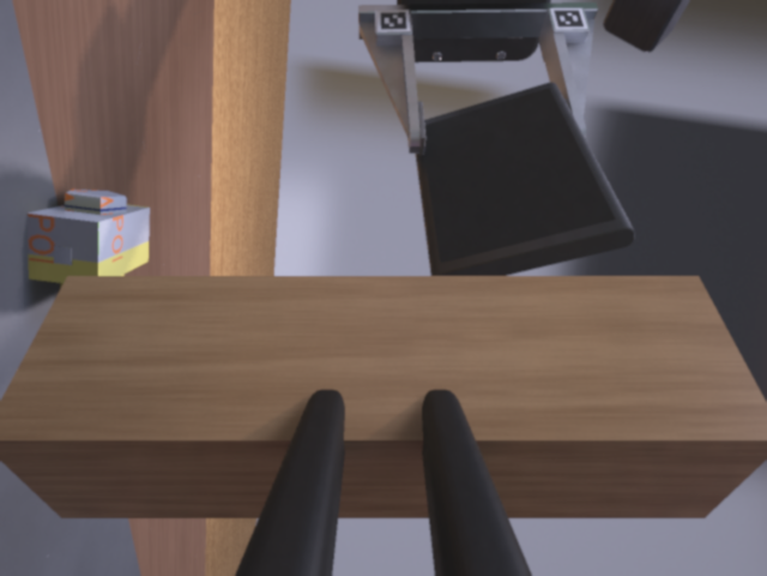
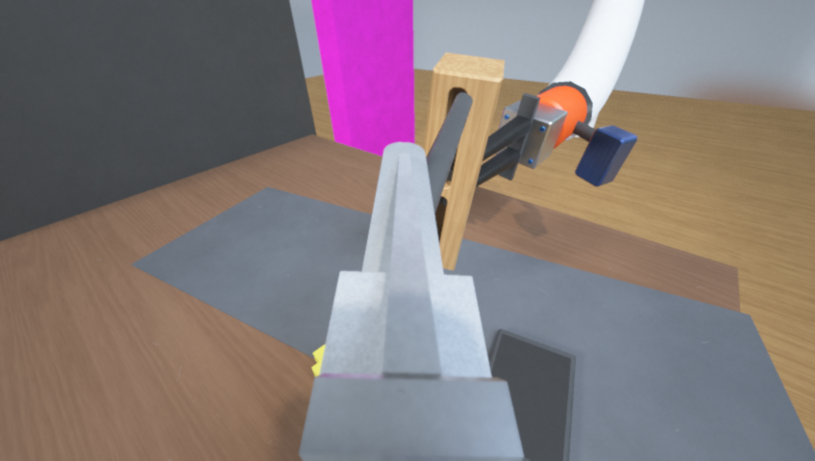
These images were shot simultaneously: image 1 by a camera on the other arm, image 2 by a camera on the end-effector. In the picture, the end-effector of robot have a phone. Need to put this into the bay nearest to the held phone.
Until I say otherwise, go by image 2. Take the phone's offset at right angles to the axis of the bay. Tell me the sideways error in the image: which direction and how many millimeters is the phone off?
Left, 5.0 mm
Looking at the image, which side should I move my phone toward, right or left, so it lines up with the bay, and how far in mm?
Right, 5.0 mm
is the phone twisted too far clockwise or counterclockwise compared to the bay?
clockwise
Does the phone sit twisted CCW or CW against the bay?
It sits twisted 18° CW.
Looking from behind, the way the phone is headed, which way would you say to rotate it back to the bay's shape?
Counterclockwise.
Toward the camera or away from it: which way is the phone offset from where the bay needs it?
Toward
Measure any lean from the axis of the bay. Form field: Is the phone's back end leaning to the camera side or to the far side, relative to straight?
The back end leans 2° to the far side.
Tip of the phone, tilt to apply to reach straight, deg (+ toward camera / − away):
-2°
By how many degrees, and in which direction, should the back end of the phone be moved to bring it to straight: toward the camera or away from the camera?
2°, toward the camera
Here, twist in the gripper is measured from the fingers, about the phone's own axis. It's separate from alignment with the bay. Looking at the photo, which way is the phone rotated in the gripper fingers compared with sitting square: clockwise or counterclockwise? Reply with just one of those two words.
clockwise
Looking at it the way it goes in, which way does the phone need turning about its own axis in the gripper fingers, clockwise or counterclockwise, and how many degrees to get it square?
18° counterclockwise
